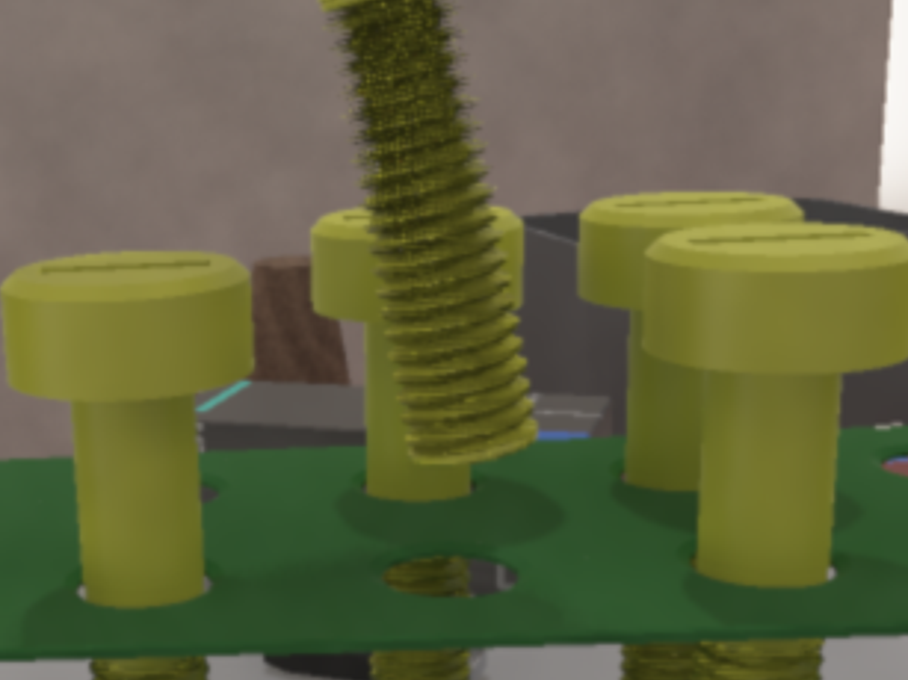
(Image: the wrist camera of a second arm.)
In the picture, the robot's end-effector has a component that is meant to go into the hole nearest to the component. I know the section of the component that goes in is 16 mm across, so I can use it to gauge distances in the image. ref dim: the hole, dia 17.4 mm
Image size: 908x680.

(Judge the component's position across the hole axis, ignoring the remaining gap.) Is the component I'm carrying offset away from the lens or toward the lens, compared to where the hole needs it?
It's offset toward the lens.
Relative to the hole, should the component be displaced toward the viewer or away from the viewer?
Away from the viewer
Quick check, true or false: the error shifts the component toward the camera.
True
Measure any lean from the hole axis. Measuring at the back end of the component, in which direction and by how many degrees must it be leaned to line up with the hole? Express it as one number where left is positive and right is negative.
-10°
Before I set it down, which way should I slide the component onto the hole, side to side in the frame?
Left
